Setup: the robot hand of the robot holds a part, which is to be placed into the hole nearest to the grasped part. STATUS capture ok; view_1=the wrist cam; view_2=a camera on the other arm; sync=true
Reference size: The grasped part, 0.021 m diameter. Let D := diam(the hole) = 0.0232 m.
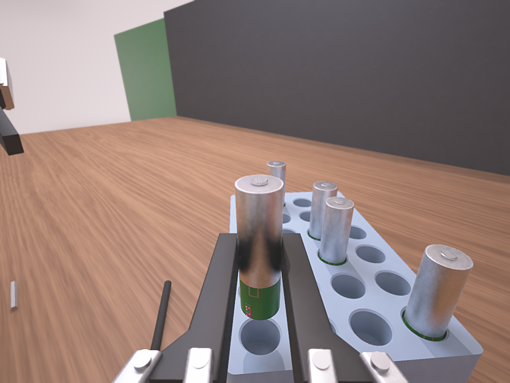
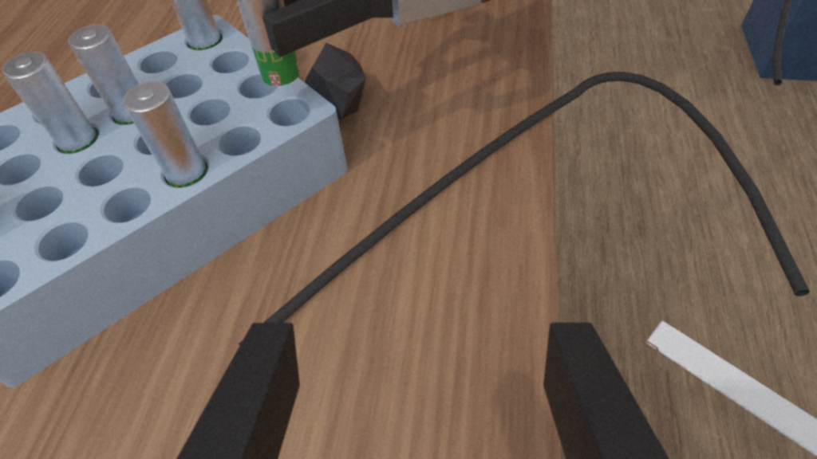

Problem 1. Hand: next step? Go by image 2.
Shift the part 1.0 mm left. Then slide it straight in.
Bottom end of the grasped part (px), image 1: [260, 303]
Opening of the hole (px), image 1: [260, 334]
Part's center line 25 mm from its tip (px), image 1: [259, 266]
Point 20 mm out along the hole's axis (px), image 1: [260, 309]
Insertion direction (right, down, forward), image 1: [0.01, 0.91, 0.41]
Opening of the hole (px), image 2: [289, 110]
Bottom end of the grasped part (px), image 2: [280, 74]
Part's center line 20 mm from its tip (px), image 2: [271, 41]
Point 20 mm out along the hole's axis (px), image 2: [281, 82]
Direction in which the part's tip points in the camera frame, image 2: [0.04, 0.60, 0.80]
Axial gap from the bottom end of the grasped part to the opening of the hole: 25.0 mm
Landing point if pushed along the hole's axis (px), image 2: [290, 110]
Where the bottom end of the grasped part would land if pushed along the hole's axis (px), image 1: [260, 335]
